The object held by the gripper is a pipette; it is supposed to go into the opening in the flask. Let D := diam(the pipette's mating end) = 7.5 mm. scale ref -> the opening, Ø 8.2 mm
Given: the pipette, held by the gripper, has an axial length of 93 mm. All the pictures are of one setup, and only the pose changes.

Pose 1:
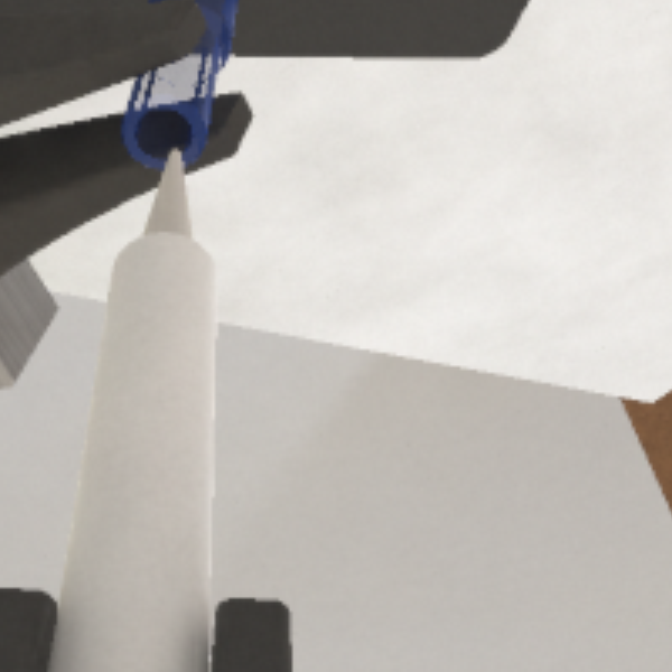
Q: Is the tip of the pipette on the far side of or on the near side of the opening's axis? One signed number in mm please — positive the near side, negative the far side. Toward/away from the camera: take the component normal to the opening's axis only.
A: 3
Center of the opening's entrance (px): (163,134)
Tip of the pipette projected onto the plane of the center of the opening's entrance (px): (183,117)

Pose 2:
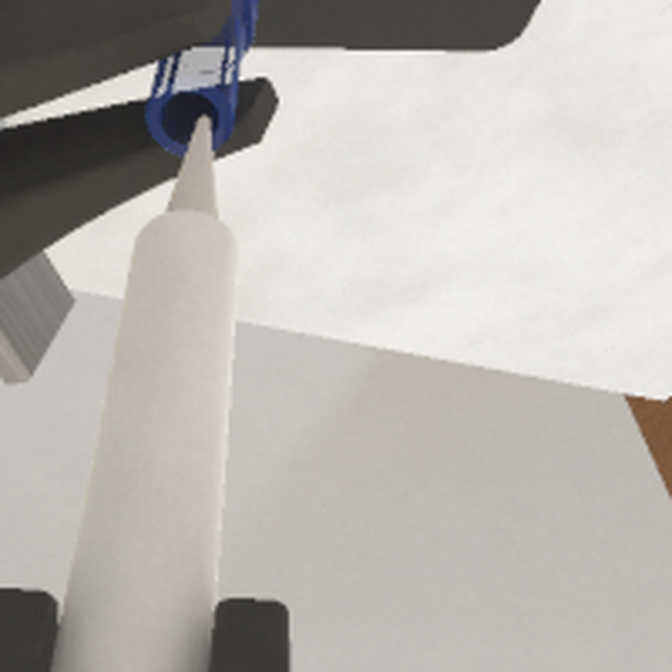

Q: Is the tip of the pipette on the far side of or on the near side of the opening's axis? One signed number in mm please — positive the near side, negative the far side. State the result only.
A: 4

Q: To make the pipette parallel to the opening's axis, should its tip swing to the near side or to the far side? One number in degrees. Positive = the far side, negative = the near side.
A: 4
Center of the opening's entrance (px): (189,119)
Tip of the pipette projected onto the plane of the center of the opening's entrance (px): (208,98)
